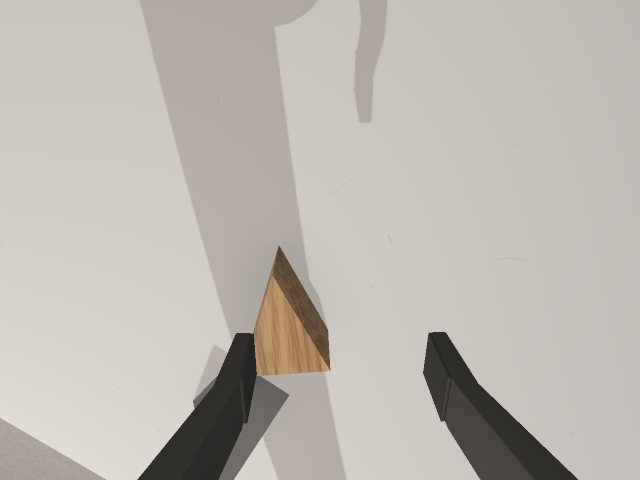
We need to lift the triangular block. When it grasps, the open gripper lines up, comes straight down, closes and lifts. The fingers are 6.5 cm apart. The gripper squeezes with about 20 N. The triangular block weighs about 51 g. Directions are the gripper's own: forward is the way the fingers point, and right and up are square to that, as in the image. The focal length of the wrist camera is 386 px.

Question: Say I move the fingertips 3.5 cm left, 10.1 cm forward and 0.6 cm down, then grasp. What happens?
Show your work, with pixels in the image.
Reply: Open fingertips: [222, 255] and [326, 255]
Their height above the table: 1.5 cm
Way in: clear.
The fingers overlap it by 2.8 cm from their tips.
Width at the pads: 0.7 cm
Once gripped, the pads press on it about 20° from head-on.
Weight: about 51 g
Center of mass: [284, 323], 4.2 cm horizontally from the middle of where it's gripped
The pads can hold that.
Answer: It's held firmly, and lifts cleanly.

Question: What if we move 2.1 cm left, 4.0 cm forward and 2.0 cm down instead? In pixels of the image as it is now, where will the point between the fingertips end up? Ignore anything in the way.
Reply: [292, 333]

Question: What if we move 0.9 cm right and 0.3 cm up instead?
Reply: [365, 348]

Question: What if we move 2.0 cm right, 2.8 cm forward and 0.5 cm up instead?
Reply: [381, 302]

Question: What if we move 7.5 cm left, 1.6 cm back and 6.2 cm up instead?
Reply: [81, 214]

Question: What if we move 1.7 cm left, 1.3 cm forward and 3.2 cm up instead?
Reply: [296, 264]

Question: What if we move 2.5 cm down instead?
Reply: [339, 402]
